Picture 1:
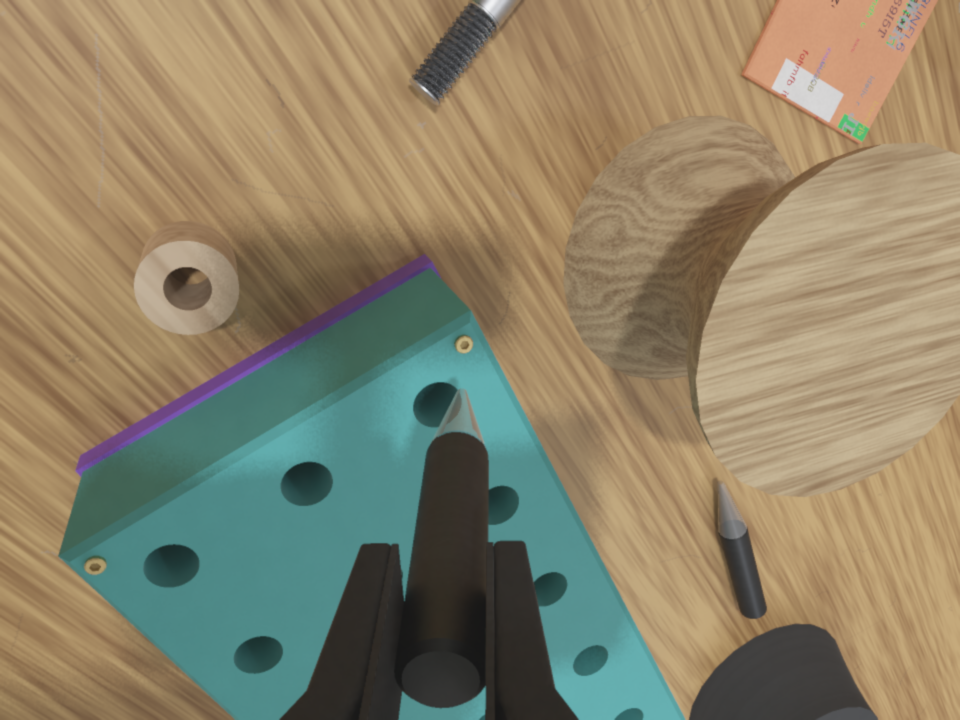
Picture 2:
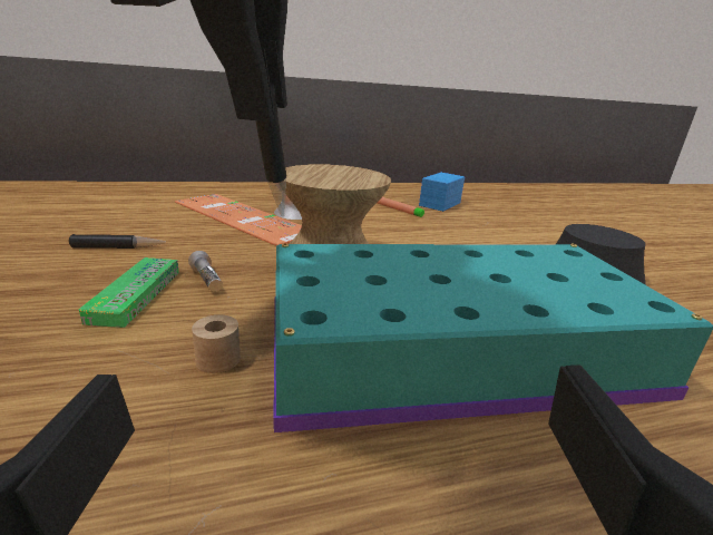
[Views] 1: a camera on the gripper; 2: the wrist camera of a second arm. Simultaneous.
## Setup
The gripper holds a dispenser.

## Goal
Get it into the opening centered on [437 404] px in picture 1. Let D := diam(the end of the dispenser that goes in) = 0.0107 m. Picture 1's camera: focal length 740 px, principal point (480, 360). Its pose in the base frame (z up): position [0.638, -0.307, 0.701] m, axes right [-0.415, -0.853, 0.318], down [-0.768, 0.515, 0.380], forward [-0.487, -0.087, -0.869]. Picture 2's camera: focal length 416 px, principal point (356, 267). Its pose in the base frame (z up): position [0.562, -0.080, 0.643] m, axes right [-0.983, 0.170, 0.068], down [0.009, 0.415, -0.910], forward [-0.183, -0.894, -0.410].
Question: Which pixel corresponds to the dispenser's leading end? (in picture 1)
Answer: (462, 392)

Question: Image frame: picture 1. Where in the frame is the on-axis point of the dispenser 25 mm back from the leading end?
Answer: (457, 457)

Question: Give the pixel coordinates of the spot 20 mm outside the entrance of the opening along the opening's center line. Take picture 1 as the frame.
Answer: (462, 445)

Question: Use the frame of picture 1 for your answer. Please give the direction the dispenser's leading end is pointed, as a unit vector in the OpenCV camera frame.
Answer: [0.01, -0.41, 0.91]

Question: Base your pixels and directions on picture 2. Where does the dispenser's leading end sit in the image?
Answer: (282, 215)

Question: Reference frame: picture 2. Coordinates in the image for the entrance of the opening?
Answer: (304, 254)

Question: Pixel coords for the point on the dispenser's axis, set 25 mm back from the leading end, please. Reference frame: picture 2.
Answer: (276, 177)

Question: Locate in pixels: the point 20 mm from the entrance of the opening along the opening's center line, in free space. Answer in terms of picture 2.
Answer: (304, 221)

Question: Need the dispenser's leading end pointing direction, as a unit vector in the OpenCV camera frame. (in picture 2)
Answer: [0.01, 0.73, 0.68]

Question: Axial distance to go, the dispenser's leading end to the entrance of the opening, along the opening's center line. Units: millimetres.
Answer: 21.7 mm

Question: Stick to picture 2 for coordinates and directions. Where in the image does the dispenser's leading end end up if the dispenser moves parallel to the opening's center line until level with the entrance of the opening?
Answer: (282, 250)

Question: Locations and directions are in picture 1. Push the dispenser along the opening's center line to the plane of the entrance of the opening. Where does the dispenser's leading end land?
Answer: (434, 353)

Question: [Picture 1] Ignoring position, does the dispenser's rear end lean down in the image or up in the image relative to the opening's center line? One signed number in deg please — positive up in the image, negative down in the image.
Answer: -1

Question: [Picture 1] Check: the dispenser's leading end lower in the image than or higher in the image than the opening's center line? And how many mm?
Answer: 13.4 mm higher

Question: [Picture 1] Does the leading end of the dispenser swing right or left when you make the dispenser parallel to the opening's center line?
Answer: Left

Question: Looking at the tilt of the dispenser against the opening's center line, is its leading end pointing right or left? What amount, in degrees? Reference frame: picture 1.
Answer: 19° right

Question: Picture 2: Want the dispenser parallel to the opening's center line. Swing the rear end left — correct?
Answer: No

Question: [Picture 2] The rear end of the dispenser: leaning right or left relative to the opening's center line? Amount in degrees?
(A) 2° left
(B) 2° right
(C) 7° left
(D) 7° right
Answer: C
